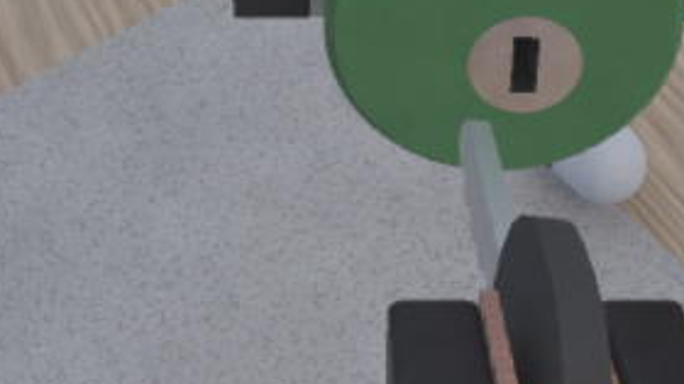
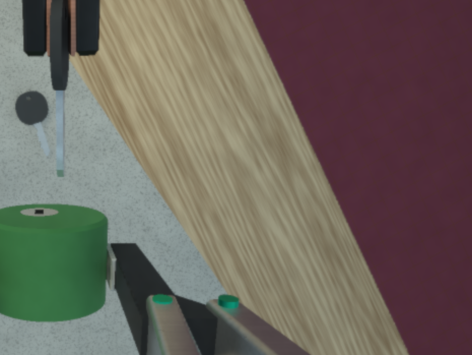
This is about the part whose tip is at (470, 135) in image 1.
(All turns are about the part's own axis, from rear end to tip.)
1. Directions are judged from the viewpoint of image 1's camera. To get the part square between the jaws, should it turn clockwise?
no
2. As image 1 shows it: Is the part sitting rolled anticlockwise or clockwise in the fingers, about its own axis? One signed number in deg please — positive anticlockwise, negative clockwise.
-7.3
